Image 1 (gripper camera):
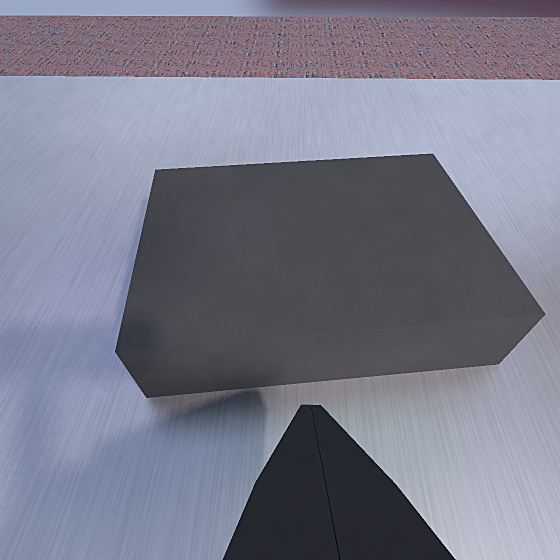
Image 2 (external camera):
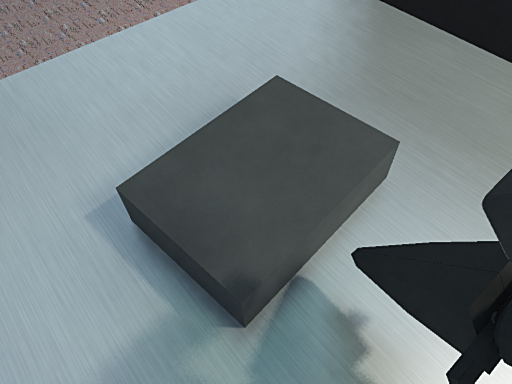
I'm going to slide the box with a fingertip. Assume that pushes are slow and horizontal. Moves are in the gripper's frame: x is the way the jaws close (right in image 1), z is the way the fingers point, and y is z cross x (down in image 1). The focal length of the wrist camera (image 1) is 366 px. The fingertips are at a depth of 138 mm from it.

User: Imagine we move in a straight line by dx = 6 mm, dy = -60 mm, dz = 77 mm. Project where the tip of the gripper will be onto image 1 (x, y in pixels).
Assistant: (313, 238)

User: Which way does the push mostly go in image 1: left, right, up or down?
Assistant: up

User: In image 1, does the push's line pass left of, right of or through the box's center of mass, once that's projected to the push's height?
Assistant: Through it

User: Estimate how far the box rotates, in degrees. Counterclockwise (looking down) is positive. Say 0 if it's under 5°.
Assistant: 0

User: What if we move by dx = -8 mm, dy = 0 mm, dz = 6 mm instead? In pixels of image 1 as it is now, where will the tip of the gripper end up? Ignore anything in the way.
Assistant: (288, 406)

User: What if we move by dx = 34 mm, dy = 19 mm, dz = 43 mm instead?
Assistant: (371, 403)

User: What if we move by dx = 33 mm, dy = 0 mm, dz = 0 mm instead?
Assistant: (397, 416)

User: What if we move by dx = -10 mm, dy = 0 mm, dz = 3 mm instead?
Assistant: (282, 409)

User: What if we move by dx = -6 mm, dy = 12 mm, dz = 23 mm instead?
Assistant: (291, 412)

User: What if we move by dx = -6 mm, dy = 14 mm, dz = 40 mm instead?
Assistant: (292, 396)
